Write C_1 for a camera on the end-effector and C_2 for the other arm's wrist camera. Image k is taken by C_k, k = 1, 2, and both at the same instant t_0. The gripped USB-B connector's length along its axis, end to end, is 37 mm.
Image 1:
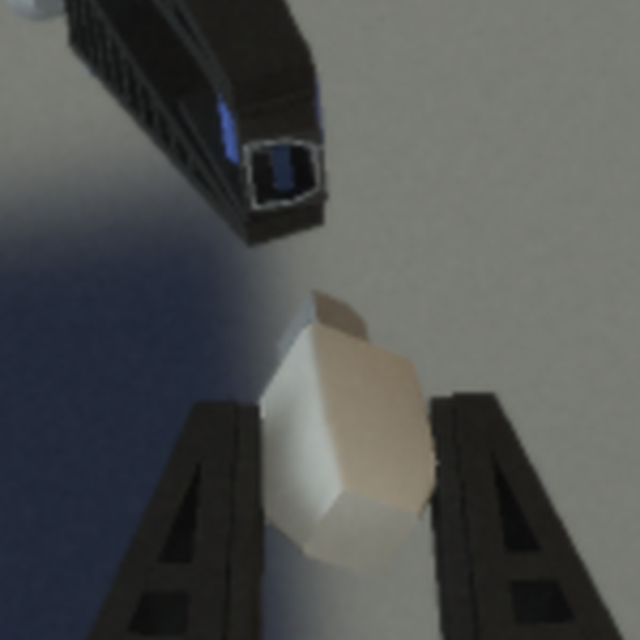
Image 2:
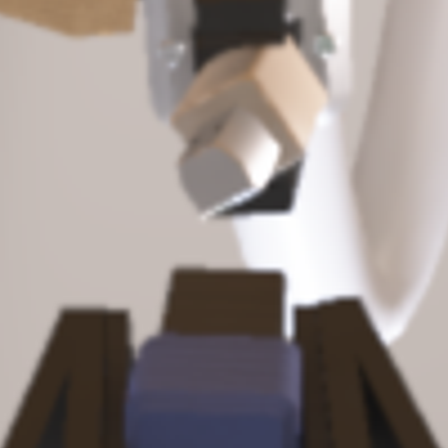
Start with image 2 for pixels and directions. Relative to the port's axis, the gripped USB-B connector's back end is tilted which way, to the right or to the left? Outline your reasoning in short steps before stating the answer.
Leading end at x=213, y=179
30 mm back along its center line: x=264, y=85
If it were straight, that would be at x=229, y=77
The difference has a component of 35.8 px to the right
At about 7.54 px/mm, that's 35.8 / 7.54 = 4.7 mm
Its back end leans asin(4.7 / 30) = 9° that way, so its leading end points to the left
So: Right

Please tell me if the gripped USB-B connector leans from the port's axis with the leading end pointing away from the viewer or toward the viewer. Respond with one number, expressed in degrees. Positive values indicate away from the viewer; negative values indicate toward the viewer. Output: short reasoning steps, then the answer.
Leading end at x=213, y=179
30 mm back along its center line: x=264, y=85
If it were straight, that would be at x=229, y=77
The difference has a component of 2.8 px away from the viewer
At about 6.91 px/mm, that's 2.8 / 6.91 = 0.4 mm
Its back end leans asin(0.4 / 30) = 1° that way, so its leading end points toward the viewer
So: -1

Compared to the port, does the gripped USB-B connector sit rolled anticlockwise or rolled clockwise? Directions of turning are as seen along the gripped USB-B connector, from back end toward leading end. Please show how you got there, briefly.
Across its leading end, its midline runs from x=195, y=153 to x=230, y=204
Matched to the port, that would run from x=213, y=149 to x=213, y=207
So it's rolled about 34° clockwise
So: Clockwise

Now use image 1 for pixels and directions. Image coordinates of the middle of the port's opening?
x=283, y=172

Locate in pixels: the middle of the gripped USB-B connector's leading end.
x=323, y=328

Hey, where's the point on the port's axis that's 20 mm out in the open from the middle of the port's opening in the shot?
x=303, y=266

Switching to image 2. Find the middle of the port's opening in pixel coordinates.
x=229, y=314

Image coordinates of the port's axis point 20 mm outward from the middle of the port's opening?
x=240, y=217

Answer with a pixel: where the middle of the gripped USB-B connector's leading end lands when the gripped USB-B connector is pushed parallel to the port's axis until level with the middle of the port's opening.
x=192, y=304

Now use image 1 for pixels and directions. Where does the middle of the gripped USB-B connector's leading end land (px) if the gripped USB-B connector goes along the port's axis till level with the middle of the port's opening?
x=294, y=193

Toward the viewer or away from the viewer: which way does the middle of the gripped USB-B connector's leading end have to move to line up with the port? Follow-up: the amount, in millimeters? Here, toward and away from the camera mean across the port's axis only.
3.6 mm toward

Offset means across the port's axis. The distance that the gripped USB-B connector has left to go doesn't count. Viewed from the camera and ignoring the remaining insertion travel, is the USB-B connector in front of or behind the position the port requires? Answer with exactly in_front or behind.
behind
